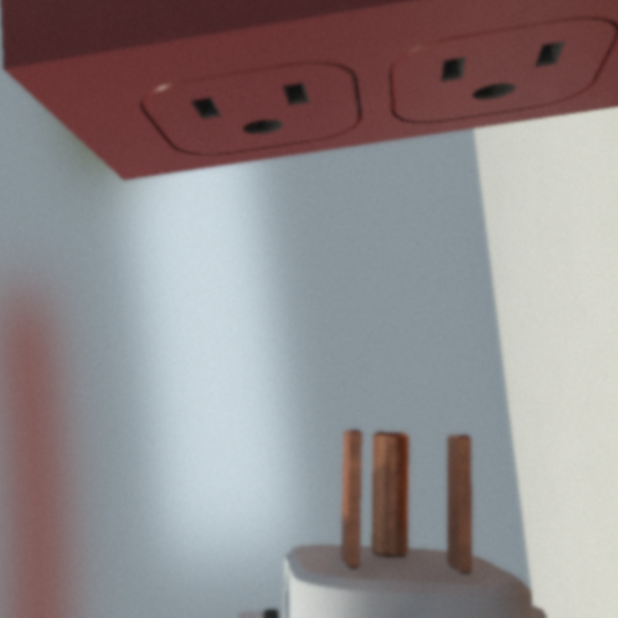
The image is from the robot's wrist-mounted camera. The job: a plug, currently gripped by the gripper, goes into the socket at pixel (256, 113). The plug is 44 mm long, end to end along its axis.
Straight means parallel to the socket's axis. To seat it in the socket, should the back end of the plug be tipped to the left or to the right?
right
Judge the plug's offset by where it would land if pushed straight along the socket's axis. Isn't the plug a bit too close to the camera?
Yes
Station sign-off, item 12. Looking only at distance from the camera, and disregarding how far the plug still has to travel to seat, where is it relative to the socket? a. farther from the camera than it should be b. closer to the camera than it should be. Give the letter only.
b
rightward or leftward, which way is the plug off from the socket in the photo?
rightward
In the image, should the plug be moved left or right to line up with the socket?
Left
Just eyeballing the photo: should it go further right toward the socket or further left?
It should go further left.
